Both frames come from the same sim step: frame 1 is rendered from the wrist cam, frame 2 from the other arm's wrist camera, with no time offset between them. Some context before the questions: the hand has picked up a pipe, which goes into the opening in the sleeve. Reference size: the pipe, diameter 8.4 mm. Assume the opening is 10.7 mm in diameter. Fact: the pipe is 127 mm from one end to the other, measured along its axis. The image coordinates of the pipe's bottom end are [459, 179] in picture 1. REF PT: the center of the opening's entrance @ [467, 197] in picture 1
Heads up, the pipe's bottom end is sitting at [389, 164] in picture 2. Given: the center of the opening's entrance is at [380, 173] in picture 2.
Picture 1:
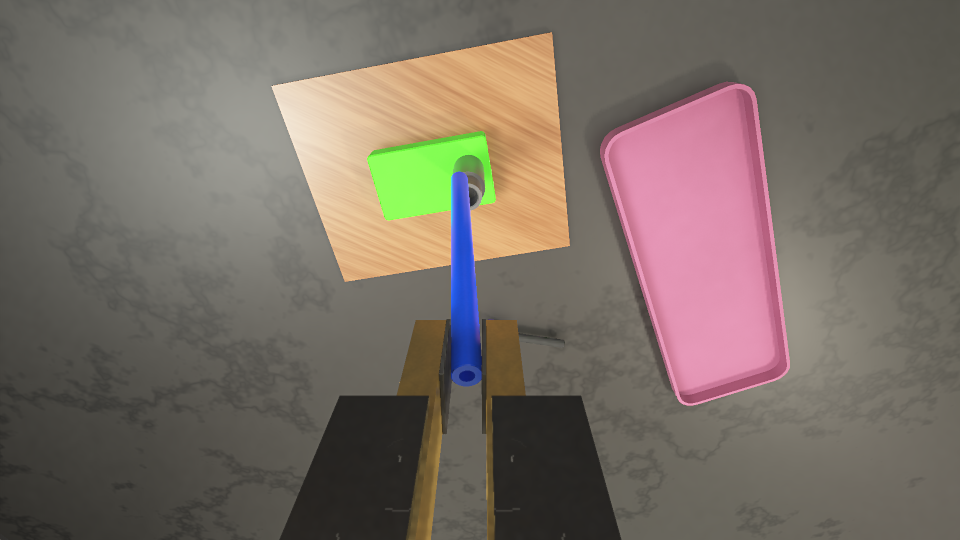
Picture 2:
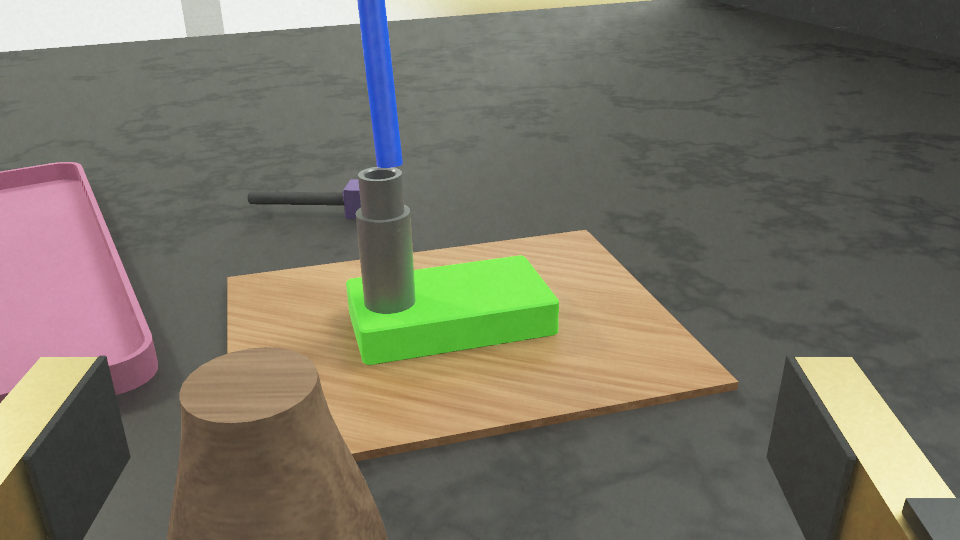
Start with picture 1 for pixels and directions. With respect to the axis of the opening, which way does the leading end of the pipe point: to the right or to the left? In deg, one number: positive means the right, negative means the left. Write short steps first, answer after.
Leading end at [459, 179]
50 mm back along its center line: [461, 229]
If it were straight, that would be at [455, 218]
The difference has a component of 6.5 px to the right
At about 2.52 px/mm, that's 6.5 / 2.52 = 2.6 mm
Its tail end leans asin(2.6 / 50) = 3° that way, so its leading end points to the left
So: -3
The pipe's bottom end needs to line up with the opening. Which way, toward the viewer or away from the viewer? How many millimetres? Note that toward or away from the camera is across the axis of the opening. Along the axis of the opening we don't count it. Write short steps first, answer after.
Picture 1: leading end at [459, 179], opening at [467, 197]
Picture 2: leading end at [389, 164], opening at [380, 173]
Let g be the gap along the axis, d the offset away from picture 1's camera, and s the offset to the right in picture 1
s ≈ -4.8 mm
In picture 1 it looks -8.4 mm out along the axis: 0.33 g + 0.94 d + 0.03 s = -8.4
In picture 2 it looks 2.6 mm out along the axis: 0.94 g + 0.33 d + 0.04 s = 2.6
Solving: g = 6.9 mm, d = -11.2 mm
So: away, 11.2 mm
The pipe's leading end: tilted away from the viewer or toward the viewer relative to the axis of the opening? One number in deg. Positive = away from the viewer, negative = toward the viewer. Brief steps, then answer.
Leading end at [459, 179]
50 mm back along its center line: [461, 229]
If it were straight, that would be at [455, 218]
The difference has a component of 11.1 px away from the viewer
At about 2.33 px/mm, that's 11.1 / 2.33 = 4.8 mm
Its tail end leans asin(4.8 / 50) = 6° that way, so its leading end points toward the viewer
So: -6
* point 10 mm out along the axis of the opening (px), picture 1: [467, 204]
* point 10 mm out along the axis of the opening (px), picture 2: [377, 145]
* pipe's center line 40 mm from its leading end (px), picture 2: [375, 37]
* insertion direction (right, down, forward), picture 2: [0.02, 0.90, 0.44]
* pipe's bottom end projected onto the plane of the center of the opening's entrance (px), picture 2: [391, 184]
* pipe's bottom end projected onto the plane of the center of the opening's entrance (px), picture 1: [459, 175]
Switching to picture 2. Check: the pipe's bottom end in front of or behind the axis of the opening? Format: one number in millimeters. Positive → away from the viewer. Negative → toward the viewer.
-11.6
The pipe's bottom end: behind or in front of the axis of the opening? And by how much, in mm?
in front, 11.6 mm
